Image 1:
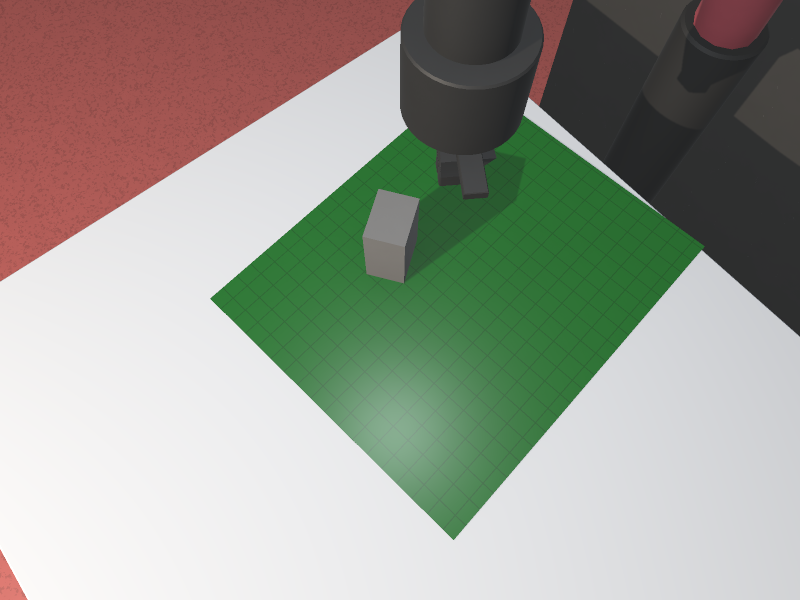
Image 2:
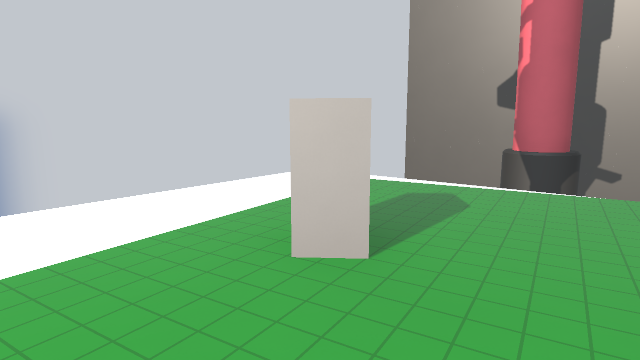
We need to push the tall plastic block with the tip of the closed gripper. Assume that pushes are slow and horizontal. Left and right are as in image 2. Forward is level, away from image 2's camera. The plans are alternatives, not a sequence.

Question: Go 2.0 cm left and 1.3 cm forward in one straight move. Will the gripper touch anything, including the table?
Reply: No.

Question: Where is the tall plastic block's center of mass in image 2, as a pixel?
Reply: (331, 173)

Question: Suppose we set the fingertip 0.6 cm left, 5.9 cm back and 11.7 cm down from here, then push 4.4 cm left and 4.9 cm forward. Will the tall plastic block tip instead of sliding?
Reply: No.

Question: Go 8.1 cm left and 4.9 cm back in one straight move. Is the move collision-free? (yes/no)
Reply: yes

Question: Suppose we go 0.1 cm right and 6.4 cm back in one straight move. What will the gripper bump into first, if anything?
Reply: Nothing
